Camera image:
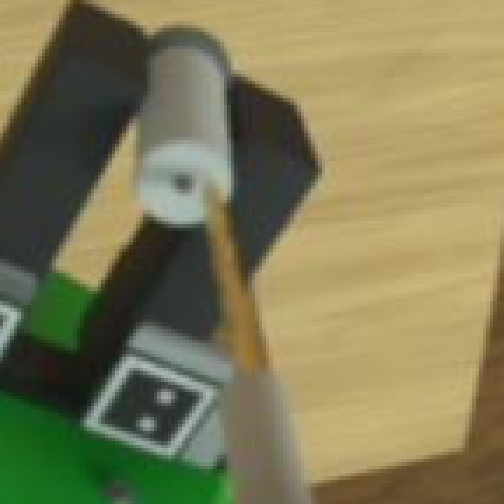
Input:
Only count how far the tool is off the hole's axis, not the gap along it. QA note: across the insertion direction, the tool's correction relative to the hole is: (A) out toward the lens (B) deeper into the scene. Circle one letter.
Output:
B

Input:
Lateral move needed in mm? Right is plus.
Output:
-3.1 mm

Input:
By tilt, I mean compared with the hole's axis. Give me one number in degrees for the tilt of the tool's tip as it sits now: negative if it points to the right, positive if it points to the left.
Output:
+4°

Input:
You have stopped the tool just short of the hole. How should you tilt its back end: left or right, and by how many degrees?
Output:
Left, 4°

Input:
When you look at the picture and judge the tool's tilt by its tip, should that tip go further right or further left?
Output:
The tip should go further right.
